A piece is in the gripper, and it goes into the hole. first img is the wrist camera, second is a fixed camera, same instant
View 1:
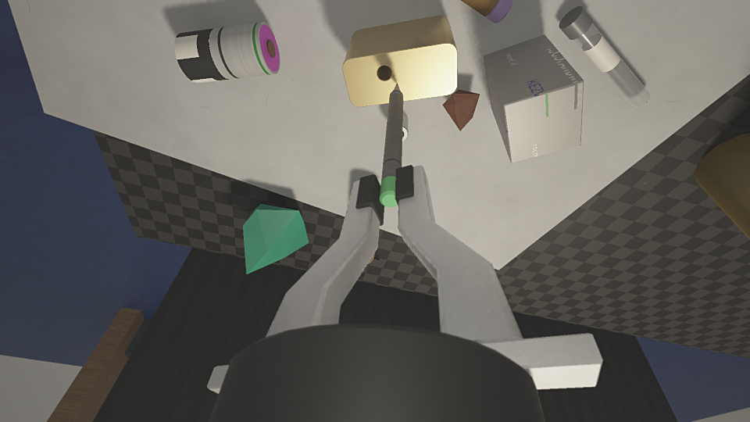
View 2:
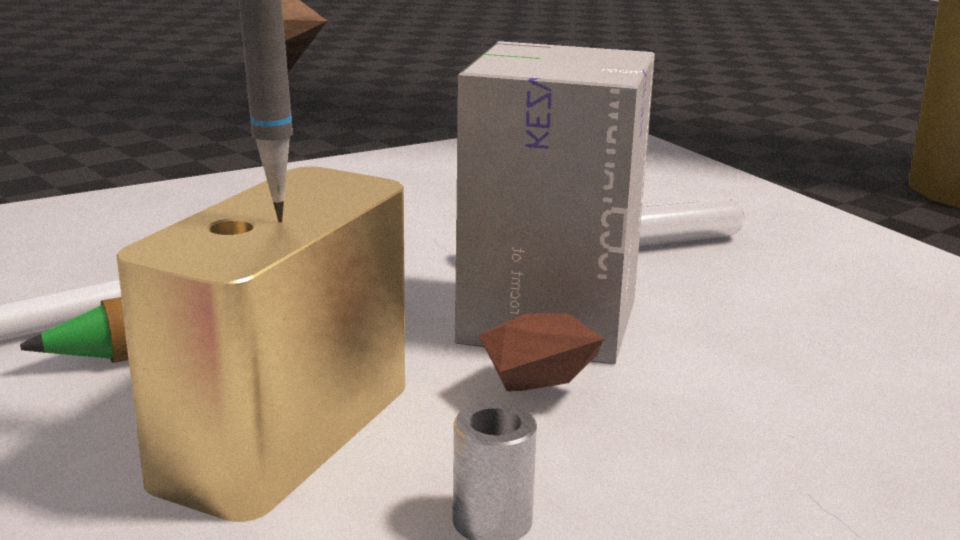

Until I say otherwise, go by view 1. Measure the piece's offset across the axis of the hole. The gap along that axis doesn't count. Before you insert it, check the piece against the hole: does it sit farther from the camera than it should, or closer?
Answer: Farther
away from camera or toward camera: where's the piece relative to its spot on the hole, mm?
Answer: away from camera, 6 mm
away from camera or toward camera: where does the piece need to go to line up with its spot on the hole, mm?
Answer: toward camera, 6 mm
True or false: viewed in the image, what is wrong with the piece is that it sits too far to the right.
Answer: True
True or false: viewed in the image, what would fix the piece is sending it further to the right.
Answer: False
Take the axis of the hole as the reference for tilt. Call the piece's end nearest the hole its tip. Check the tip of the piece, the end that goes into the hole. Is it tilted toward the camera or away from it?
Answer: Away from it
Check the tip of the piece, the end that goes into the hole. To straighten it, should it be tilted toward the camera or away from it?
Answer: Toward the camera
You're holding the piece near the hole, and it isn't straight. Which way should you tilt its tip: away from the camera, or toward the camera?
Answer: toward
